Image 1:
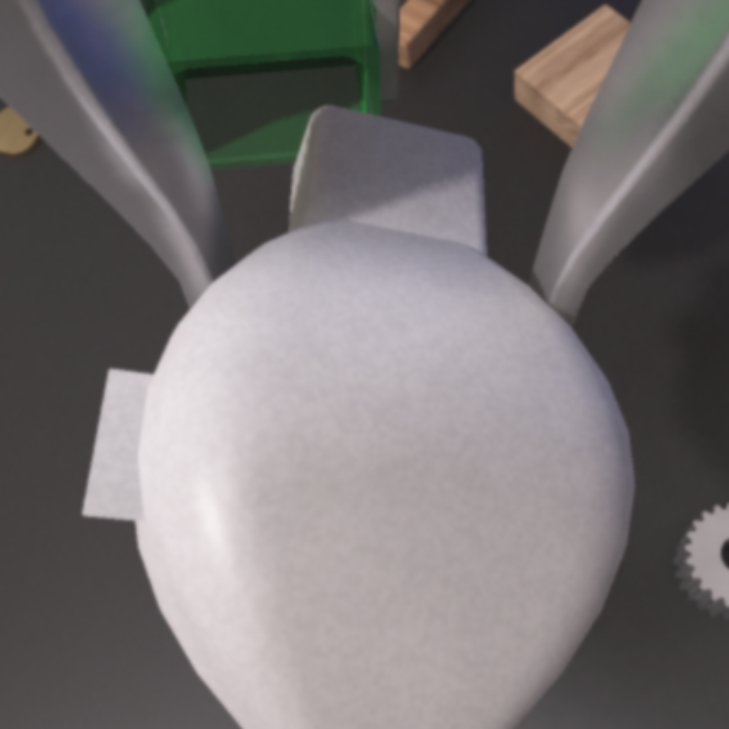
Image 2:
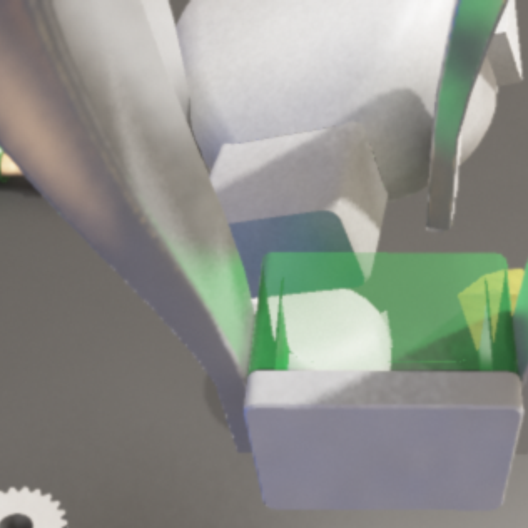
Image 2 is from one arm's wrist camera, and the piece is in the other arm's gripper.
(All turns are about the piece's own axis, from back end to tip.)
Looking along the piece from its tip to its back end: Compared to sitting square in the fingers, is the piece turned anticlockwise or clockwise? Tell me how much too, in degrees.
anticlockwise, 17°
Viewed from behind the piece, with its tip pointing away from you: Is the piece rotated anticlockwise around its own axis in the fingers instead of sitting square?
no
